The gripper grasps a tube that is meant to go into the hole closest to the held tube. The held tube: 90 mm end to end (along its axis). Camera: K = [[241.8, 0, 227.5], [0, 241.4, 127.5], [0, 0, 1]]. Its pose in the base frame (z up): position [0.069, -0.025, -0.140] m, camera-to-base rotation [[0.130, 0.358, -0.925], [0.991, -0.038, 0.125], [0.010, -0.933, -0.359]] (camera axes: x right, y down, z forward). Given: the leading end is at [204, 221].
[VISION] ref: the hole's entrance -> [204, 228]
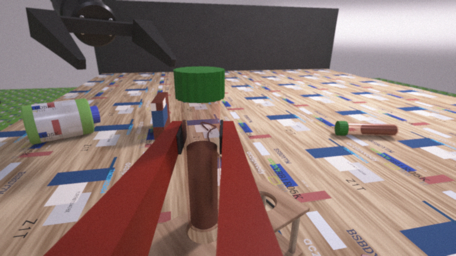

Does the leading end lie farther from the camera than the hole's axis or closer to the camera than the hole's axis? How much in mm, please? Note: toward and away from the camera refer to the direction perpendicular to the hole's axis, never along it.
3.1 mm farther

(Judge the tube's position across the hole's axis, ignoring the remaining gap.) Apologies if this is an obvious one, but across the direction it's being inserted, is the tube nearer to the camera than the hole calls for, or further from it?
further

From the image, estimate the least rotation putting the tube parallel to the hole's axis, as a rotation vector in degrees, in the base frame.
[0, 0, 0]

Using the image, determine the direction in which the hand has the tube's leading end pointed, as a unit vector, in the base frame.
[0.00, 0.00, -1.00]

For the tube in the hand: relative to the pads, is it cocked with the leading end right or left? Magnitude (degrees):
0 deg

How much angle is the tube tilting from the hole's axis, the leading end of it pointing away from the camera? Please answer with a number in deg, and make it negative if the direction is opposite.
0

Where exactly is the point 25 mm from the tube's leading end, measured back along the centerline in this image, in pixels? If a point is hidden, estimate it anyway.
[203, 186]

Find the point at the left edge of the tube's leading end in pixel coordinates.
[190, 222]

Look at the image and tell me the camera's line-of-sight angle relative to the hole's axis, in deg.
46

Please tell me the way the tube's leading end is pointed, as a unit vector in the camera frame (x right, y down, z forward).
[-0.01, 0.93, 0.36]

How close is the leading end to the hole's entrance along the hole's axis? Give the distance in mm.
2.8 mm

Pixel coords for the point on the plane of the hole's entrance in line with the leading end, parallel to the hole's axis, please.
[204, 225]
